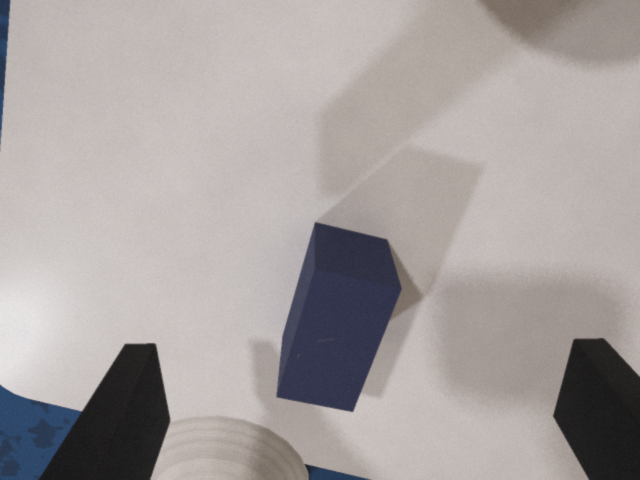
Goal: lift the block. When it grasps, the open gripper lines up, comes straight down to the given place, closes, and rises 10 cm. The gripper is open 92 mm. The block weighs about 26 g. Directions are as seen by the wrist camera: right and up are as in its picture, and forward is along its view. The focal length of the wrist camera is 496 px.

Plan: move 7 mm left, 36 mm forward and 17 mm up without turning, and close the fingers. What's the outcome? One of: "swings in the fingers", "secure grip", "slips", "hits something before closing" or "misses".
secure grip
